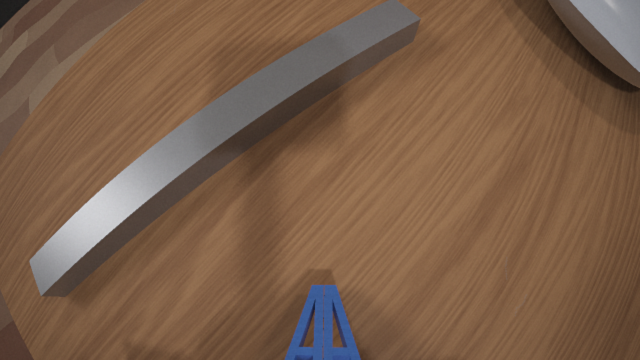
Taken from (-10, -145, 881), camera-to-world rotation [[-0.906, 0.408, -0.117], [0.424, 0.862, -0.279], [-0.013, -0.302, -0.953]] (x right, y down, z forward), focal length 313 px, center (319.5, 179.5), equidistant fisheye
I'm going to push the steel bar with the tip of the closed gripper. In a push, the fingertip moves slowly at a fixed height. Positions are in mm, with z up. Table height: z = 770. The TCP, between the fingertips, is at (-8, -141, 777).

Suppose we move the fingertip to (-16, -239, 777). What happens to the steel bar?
It slides, and turns counterclockwise by about 20° (seen from above).

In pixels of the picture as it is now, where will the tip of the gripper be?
(242, 60)

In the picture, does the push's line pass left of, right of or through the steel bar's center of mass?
Right of it

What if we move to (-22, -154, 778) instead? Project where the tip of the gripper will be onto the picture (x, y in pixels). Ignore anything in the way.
(344, 235)

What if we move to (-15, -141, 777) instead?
(341, 281)
